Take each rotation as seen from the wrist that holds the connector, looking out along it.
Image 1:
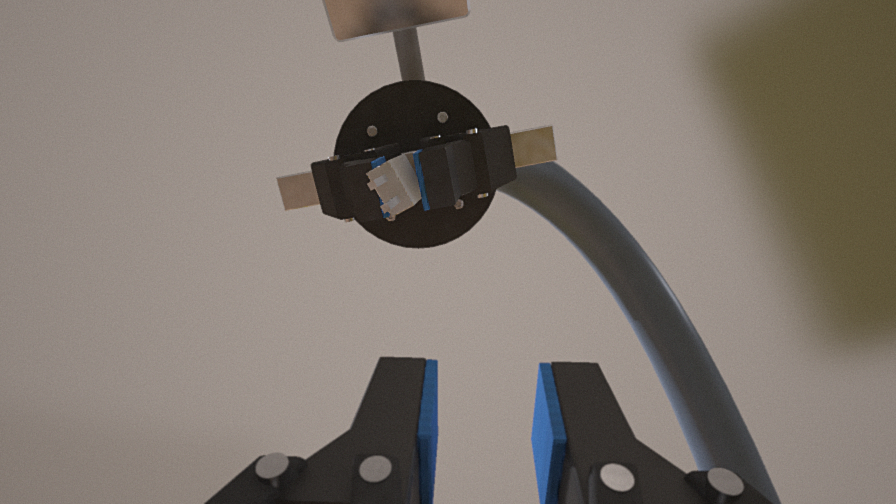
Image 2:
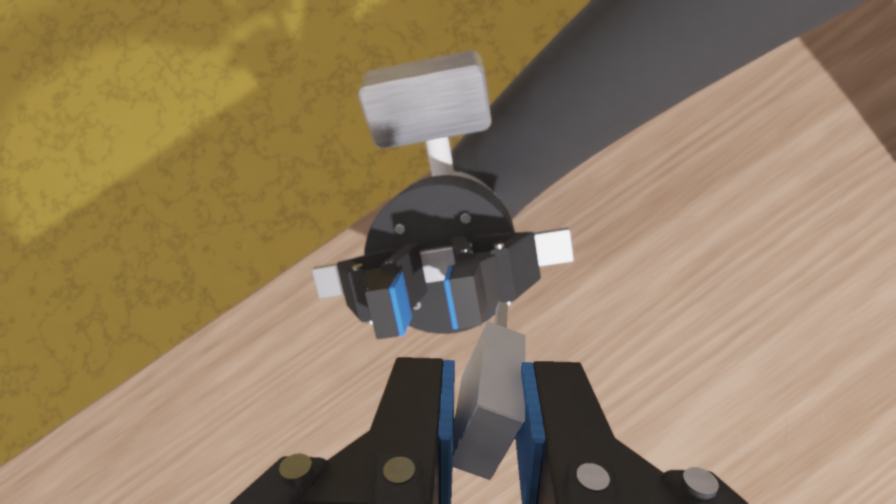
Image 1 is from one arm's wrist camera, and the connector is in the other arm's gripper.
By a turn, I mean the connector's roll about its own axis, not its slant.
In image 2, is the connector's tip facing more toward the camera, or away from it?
away
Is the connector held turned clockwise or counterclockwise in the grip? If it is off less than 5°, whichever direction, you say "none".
clockwise
